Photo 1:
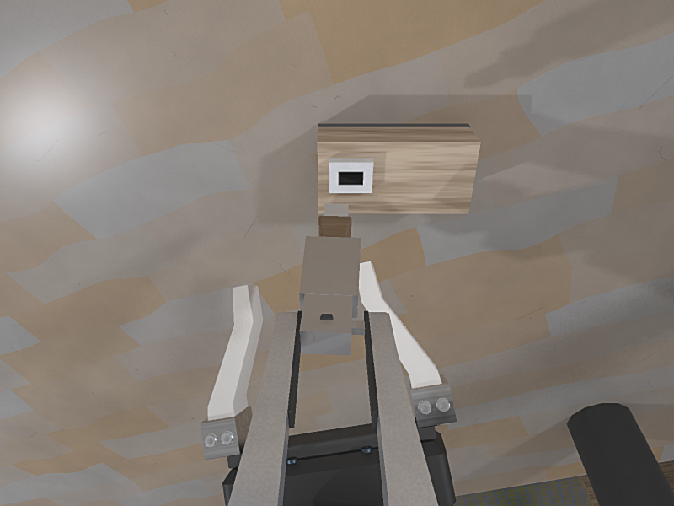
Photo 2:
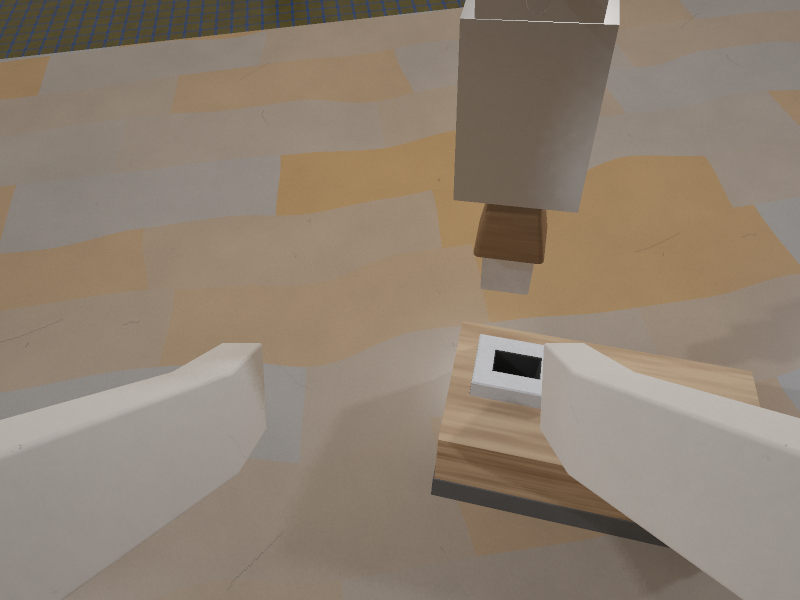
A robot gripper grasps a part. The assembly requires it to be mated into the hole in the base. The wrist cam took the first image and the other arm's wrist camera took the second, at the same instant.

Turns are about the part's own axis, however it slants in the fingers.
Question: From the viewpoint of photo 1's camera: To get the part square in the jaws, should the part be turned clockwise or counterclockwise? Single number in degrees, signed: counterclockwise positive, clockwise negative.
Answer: 0
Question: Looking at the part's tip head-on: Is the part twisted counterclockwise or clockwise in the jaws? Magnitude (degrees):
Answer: 0°
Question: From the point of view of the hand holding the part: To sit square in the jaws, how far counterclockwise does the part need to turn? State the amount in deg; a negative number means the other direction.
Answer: 0
